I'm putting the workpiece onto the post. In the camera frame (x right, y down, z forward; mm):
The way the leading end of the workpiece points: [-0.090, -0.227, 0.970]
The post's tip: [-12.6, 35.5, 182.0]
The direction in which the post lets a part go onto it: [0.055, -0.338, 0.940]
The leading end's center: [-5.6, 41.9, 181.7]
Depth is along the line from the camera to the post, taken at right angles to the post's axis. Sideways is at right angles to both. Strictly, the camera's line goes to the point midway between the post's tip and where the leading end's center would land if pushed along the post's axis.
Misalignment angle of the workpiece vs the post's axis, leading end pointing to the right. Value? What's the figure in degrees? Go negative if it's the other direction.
-7

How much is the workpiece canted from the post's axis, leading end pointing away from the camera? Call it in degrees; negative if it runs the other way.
8

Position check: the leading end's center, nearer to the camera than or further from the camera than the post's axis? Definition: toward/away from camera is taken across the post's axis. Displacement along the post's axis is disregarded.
further

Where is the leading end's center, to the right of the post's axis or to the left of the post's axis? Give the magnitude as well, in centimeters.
0.80 cm right
